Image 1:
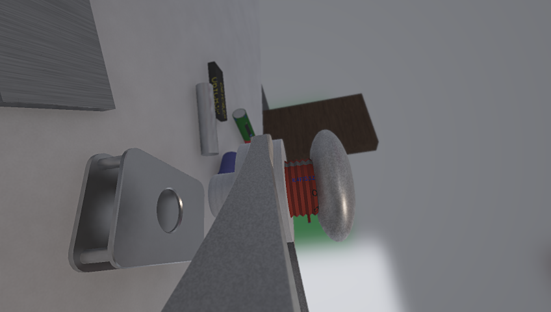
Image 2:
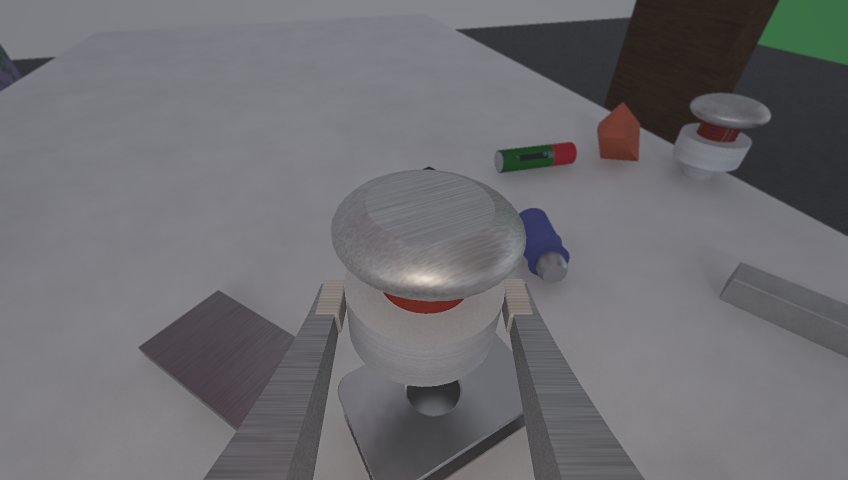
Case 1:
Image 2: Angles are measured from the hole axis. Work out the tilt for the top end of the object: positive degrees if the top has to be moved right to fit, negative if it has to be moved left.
-3°

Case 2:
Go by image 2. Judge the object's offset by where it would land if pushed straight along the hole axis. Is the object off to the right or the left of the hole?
It's off to the left.

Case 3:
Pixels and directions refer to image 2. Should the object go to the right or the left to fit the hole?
It should go to the right.

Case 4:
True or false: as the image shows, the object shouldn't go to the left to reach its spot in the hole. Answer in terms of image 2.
True
